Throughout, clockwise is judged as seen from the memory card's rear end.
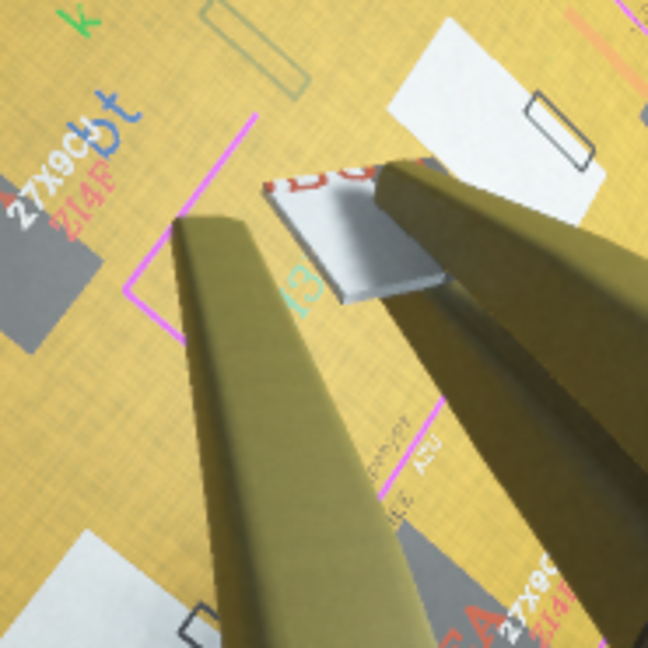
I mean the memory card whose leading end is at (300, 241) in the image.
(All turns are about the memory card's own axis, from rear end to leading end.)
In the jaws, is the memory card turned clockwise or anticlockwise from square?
Anticlockwise
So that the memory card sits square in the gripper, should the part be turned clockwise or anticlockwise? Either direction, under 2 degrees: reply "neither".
Clockwise
